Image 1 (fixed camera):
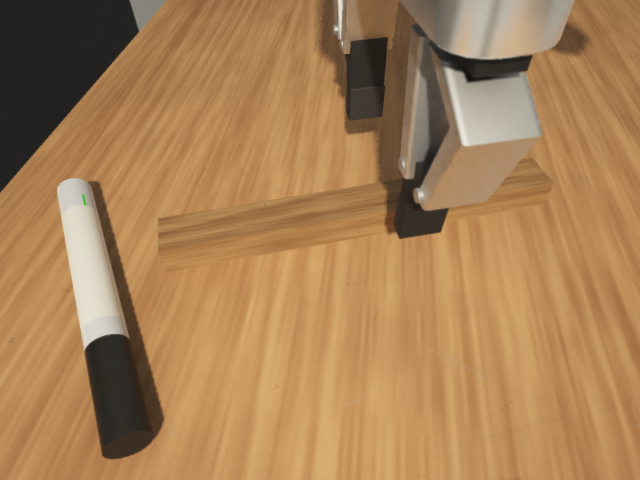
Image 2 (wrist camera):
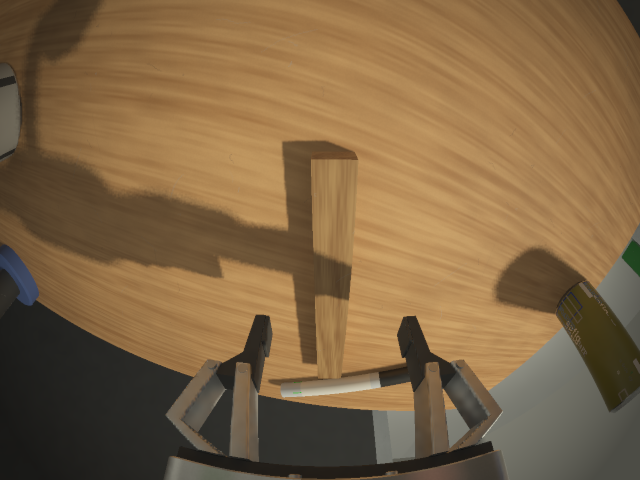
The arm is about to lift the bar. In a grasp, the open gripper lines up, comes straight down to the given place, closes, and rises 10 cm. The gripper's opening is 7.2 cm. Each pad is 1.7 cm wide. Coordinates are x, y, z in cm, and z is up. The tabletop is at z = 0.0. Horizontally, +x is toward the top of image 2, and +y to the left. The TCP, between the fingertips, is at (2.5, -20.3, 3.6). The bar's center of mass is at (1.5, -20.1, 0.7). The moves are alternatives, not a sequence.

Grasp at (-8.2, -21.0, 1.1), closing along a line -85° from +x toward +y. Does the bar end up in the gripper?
Yes

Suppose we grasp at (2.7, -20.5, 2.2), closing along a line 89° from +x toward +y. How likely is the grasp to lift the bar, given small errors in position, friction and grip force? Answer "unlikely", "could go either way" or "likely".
unlikely

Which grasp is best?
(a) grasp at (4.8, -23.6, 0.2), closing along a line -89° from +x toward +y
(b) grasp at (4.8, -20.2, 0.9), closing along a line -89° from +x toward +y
(b)
